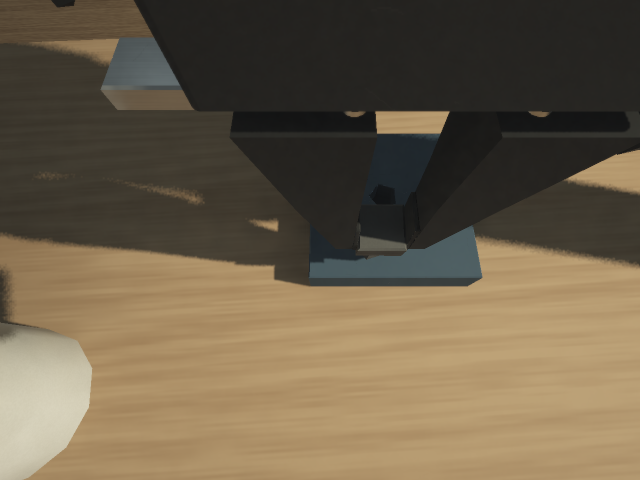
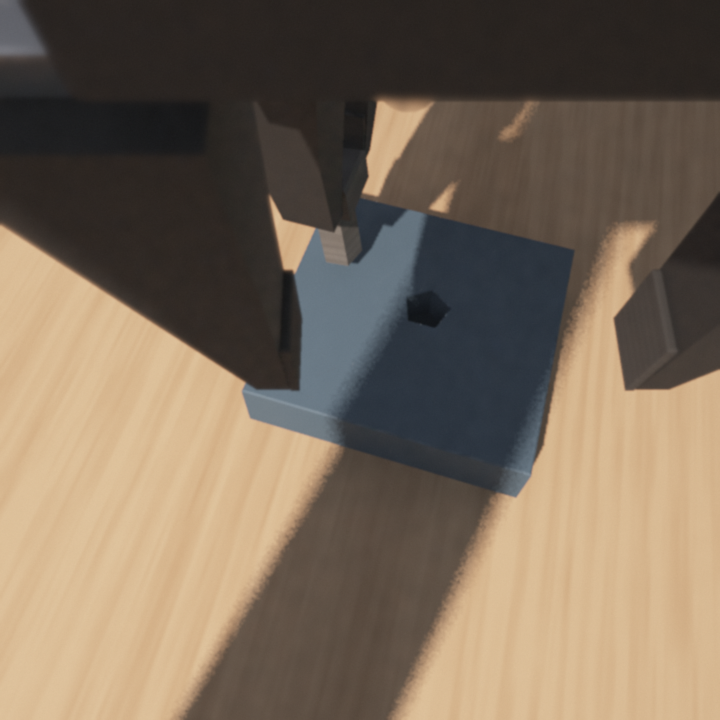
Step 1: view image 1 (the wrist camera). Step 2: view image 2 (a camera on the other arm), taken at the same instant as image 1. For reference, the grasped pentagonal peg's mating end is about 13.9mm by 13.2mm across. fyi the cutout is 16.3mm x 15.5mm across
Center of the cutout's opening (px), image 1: (383, 195)
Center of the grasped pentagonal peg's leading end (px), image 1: (370, 247)
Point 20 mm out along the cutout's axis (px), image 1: (389, 177)
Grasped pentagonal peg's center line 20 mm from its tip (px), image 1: (374, 238)
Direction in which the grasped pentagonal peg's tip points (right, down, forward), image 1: [0.00, 0.25, 0.97]
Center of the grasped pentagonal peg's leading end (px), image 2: (342, 251)
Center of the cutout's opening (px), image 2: (426, 308)
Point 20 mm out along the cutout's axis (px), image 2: (432, 274)
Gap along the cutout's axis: 6.1 mm
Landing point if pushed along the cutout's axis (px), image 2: (342, 262)
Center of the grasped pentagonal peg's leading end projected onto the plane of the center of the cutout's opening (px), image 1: (368, 250)
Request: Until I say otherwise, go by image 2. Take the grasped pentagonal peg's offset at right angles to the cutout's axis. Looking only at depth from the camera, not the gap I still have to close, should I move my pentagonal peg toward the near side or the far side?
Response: Toward the near side.
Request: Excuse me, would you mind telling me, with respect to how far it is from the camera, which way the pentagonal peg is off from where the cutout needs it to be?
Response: Too far from the camera
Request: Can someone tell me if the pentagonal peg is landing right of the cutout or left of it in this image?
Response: It's landing left of it.
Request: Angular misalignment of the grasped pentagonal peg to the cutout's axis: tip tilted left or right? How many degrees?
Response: 7 degrees right
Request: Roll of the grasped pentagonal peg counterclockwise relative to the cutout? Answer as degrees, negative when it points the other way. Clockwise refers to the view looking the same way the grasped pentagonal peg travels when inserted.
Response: 0
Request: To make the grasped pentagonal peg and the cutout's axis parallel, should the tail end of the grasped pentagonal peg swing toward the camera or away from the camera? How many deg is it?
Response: 2 degrees toward
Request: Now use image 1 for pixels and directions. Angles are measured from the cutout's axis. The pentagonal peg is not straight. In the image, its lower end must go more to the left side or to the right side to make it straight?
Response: right
